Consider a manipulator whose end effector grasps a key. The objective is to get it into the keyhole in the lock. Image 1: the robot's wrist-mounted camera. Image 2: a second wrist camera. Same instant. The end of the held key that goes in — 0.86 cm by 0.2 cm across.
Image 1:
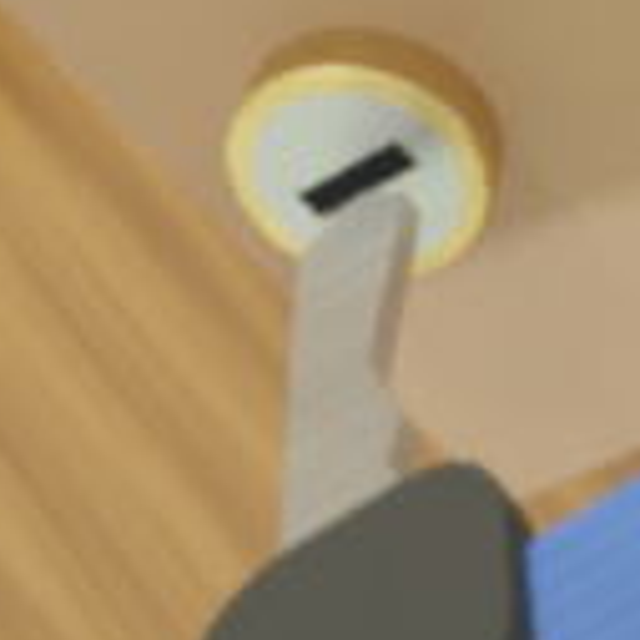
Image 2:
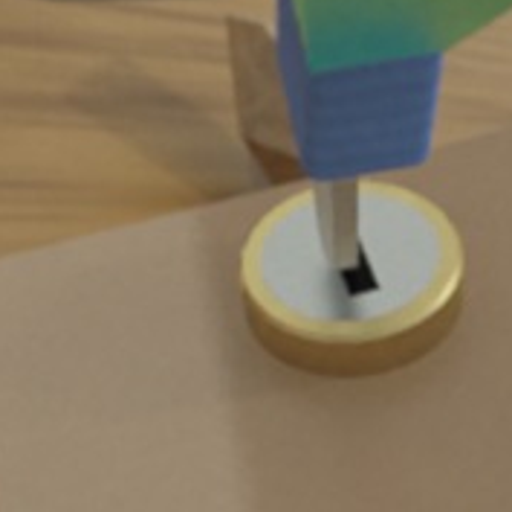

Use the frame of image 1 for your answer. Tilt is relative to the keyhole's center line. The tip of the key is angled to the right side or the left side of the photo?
It is angled to the left side.
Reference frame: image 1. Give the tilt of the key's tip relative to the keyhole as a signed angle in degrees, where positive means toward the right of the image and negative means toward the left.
-9°
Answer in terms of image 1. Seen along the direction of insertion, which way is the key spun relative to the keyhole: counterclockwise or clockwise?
It's spun clockwise.
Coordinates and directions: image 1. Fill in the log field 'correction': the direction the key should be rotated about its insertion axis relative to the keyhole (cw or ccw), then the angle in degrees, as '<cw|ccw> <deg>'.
ccw 4
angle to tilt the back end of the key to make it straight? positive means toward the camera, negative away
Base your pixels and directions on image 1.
-16°
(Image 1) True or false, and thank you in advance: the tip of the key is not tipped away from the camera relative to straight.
False
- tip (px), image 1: (360, 212)
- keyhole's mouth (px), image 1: (356, 180)
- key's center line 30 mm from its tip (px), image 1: (359, 500)
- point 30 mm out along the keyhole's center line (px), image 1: (235, 542)
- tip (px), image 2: (333, 240)
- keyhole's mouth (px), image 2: (349, 255)
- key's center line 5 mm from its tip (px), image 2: (335, 209)
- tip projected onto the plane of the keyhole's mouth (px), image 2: (335, 258)
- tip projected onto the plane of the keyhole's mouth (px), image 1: (367, 193)
